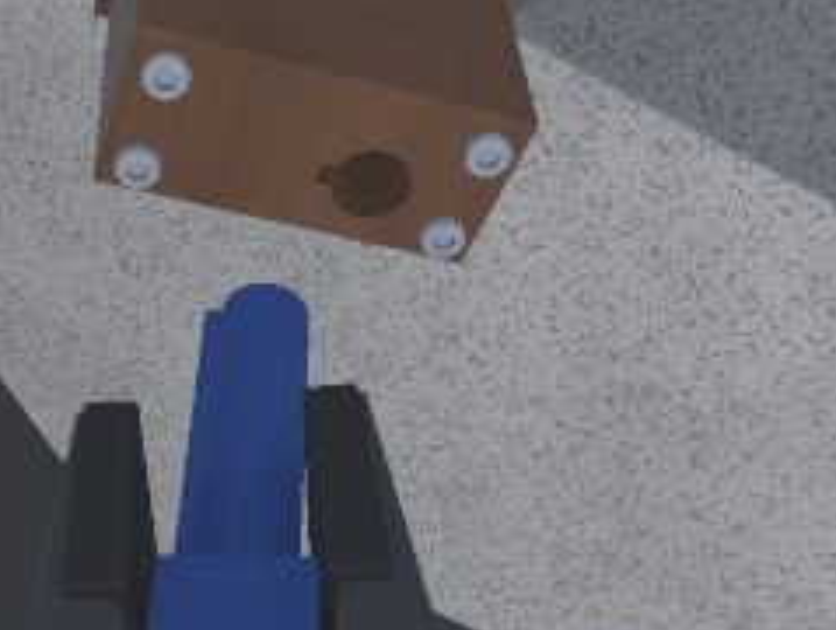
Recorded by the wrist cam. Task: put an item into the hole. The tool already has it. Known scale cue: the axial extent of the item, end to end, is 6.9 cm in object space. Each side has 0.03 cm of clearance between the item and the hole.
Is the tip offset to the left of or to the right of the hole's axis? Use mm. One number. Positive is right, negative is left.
-15.6
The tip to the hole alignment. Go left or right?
Right
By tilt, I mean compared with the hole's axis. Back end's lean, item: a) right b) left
b
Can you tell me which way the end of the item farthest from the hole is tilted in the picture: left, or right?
Left
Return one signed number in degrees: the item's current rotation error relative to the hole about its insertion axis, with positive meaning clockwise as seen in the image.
-20
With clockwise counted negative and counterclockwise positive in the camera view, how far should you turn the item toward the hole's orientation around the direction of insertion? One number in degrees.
-20°
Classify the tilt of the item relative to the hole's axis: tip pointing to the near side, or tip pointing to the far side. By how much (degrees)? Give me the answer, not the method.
Far side, 5°
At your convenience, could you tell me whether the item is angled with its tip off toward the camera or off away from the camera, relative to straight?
Away
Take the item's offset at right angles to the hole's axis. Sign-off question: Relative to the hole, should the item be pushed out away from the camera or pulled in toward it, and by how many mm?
Out away from the camera, 3.9 mm
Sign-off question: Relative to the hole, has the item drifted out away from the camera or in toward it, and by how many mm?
In toward the camera, 3.9 mm
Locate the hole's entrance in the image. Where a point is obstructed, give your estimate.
(370, 184)
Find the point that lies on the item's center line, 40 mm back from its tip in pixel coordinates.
(247, 546)
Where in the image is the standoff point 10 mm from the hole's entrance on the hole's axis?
(376, 229)
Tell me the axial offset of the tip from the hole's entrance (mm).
29.5 mm
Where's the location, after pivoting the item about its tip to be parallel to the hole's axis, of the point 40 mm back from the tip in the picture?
(273, 567)
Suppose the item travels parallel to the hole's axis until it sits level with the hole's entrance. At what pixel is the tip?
(260, 173)
